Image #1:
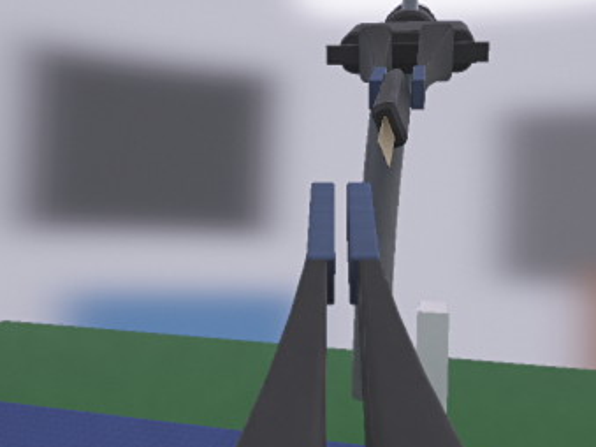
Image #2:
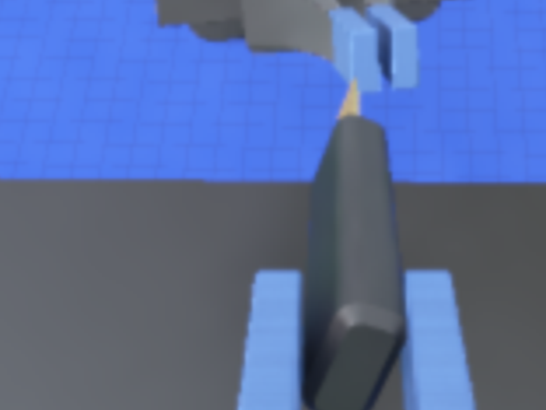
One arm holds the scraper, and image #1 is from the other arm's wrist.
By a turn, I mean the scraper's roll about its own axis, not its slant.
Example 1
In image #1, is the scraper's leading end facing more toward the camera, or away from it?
toward
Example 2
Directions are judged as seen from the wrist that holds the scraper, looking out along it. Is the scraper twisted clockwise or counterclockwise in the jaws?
clockwise
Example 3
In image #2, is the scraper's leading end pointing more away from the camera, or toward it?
away
